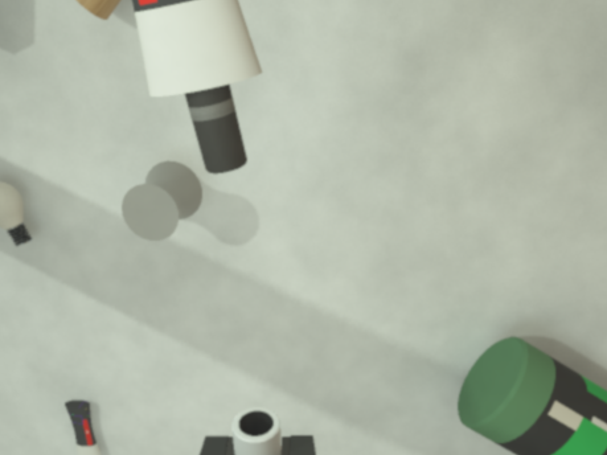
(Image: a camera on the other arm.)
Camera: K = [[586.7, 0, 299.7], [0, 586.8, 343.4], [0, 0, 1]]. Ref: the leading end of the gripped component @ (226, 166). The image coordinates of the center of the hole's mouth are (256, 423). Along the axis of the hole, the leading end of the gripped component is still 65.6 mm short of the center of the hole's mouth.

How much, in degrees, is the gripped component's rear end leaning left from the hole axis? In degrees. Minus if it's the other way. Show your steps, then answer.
Leading end at (226, 166)
20 mm back along its center line: (195, 44)
If it were straight, that would be at (216, 44)
The difference has a component of 20.8 px left
At about 6.27 px/mm, that's 20.8 / 6.27 = 3.3 mm
Its rear end leans asin(3.3 / 20) = 9° that way, so its leading end points right
Answer: +9
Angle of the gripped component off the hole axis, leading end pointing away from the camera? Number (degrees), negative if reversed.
-5
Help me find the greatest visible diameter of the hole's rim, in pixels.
36
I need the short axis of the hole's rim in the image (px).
26
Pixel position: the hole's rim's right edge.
(273, 421)
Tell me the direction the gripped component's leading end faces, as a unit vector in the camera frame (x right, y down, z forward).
[0.18, 0.81, 0.56]
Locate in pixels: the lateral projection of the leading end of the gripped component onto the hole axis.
(236, 167)
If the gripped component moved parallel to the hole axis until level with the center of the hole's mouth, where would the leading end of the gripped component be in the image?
(249, 421)
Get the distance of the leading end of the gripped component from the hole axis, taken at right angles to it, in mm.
1.9
